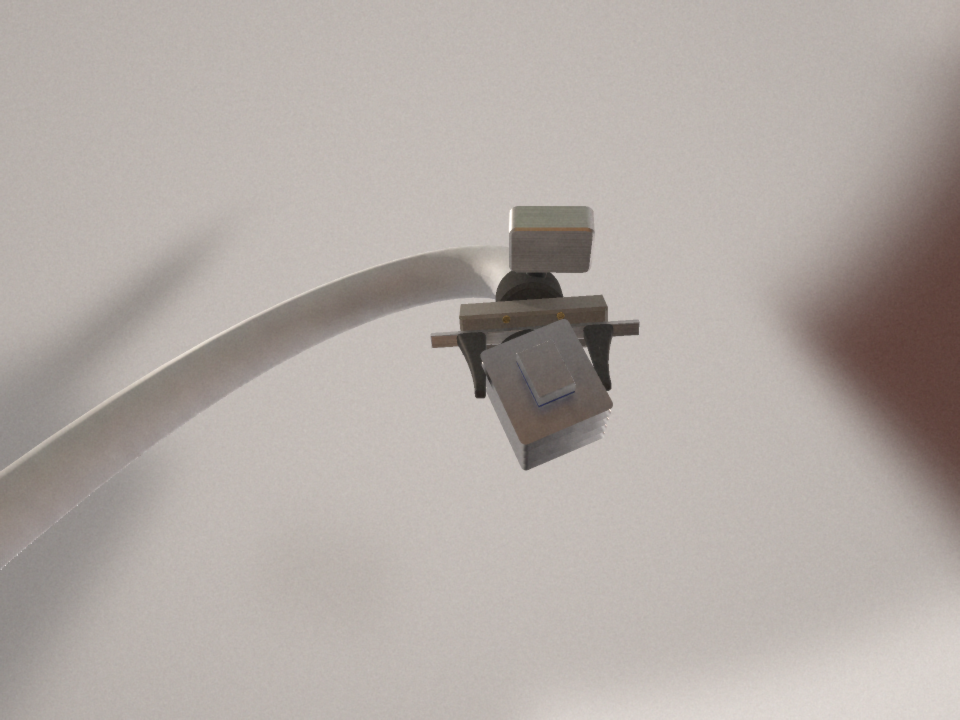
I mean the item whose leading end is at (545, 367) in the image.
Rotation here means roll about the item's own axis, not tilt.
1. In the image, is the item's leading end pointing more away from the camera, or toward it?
toward
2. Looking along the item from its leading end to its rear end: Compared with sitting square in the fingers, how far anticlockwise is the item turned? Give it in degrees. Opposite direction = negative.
+20
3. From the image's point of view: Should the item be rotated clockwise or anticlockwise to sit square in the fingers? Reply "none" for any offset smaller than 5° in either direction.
clockwise
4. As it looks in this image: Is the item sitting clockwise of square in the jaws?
no
